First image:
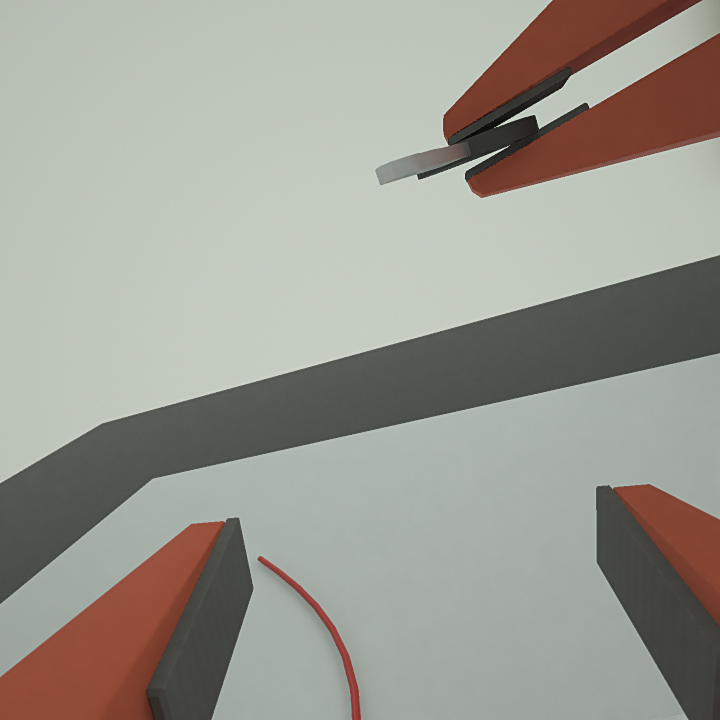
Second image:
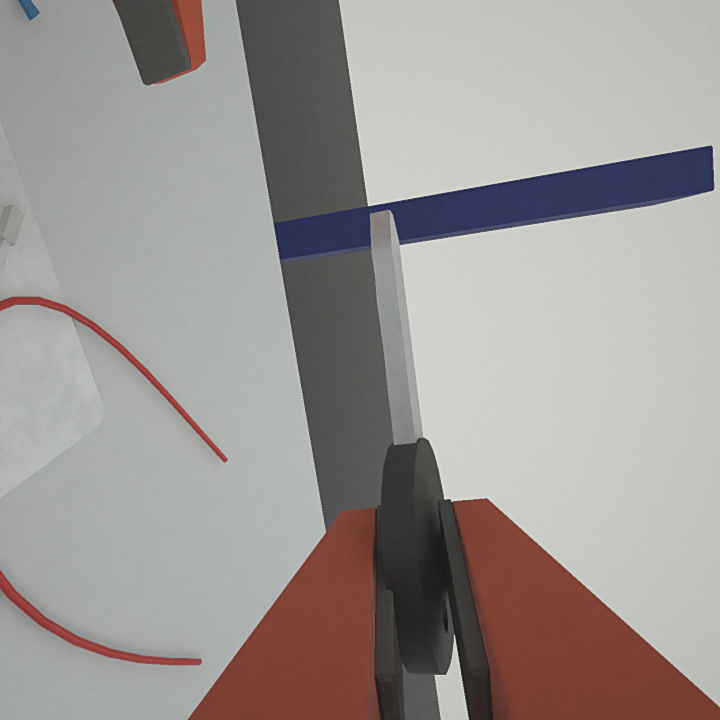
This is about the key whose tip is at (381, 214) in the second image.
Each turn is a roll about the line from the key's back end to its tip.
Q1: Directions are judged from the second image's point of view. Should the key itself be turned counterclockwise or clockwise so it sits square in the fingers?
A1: clockwise
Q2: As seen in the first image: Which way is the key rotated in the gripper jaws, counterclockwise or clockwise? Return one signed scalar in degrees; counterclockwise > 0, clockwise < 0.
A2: -10
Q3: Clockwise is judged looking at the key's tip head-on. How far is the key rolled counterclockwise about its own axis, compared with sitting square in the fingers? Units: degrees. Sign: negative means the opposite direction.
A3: -10
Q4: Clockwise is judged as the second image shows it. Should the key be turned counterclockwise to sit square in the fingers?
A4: no
